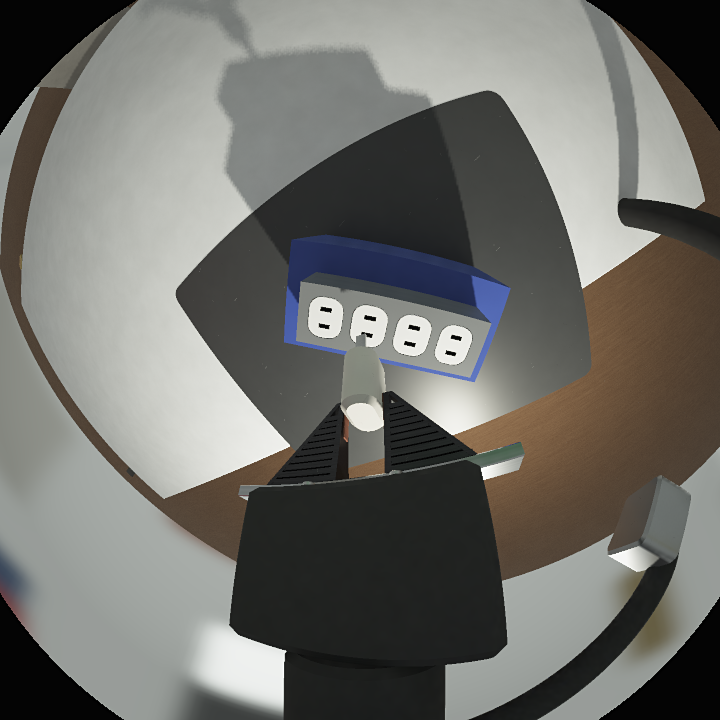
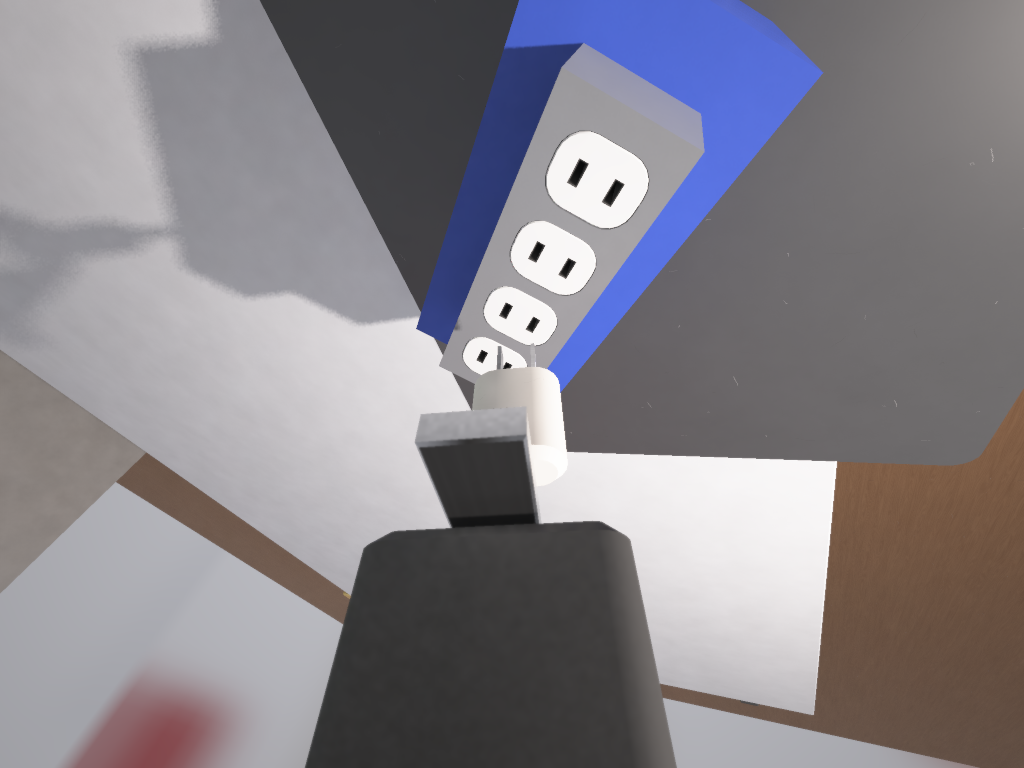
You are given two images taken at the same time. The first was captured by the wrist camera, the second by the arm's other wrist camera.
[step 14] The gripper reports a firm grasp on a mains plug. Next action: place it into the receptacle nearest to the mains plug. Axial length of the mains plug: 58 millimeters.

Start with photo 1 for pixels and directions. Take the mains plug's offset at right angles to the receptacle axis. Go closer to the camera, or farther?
Closer.
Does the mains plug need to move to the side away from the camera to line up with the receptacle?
No
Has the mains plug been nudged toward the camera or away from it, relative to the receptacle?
Away from it
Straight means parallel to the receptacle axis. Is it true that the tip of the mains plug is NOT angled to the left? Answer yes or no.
no
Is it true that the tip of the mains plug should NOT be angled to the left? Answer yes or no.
yes
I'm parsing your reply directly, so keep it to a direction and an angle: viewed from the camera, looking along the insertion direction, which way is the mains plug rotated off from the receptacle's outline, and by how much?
counterclockwise 29°
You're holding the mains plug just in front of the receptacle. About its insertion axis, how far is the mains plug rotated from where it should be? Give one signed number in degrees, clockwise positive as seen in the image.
-29°
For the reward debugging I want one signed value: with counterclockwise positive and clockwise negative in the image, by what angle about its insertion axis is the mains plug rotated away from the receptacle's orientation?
29°
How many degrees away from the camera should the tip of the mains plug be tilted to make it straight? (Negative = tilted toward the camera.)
12°
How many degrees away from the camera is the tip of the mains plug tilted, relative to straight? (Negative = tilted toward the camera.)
-12°
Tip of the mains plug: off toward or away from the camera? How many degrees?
Toward, 12°
